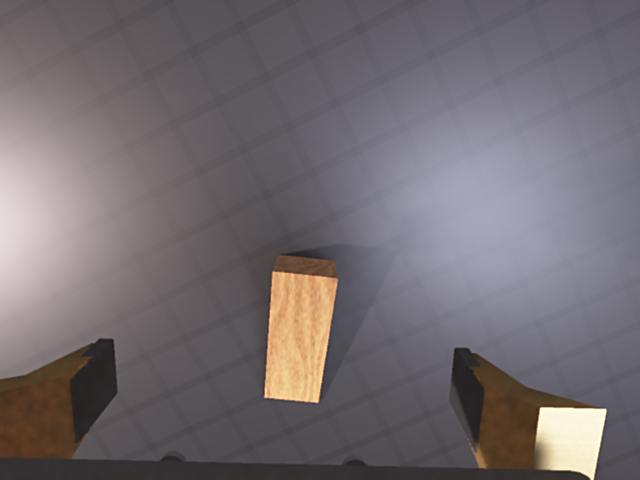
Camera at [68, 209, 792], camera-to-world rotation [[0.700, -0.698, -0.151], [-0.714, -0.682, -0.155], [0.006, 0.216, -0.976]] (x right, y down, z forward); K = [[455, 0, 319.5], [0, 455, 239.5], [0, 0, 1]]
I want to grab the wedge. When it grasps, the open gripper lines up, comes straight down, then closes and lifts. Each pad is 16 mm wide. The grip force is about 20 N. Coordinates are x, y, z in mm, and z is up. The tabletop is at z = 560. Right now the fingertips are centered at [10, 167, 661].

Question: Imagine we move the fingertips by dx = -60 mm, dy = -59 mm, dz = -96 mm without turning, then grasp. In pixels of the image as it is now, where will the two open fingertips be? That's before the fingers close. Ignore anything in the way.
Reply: [206, 420] and [393, 425]

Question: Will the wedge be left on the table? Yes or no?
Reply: Yes
